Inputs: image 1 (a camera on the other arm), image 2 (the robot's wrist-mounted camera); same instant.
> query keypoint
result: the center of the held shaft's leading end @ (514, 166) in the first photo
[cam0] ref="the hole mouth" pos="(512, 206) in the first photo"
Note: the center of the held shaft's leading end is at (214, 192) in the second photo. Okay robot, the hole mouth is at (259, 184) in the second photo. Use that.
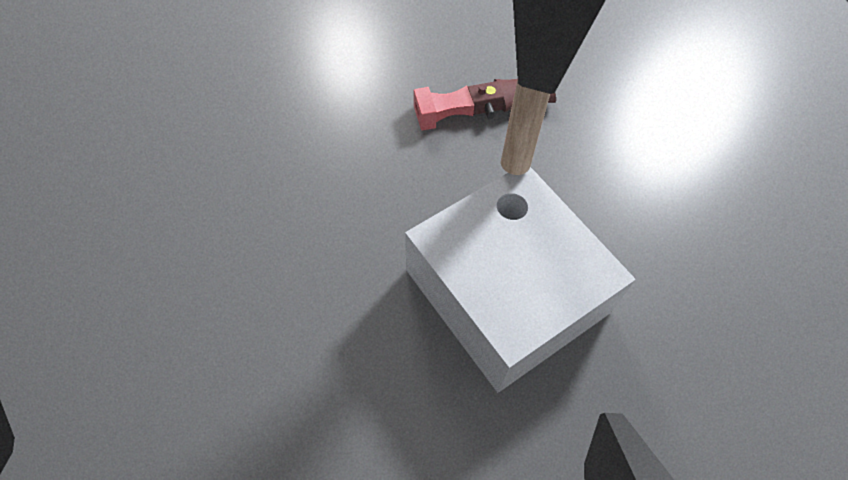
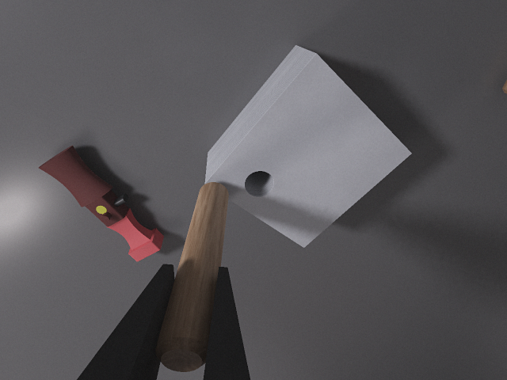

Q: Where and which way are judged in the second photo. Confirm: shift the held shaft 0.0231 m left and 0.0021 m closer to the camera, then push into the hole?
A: Not yet. That move goes the wrong way. Tilt the held shaft's tail end 5 deg right, pivoting on its tip. Shift the held shaft 0.0231 m right and 0.0021 m closer to the camera. Then push it straight in.
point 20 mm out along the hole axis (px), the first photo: (518, 182)
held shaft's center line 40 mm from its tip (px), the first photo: (529, 106)
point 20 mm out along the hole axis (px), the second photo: (264, 206)
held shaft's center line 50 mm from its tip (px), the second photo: (200, 265)
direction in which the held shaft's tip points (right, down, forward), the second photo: [-0.01, -0.52, 0.86]
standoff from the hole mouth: 0.0008 m
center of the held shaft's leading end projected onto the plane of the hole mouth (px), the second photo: (214, 191)
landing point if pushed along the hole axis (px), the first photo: (514, 167)
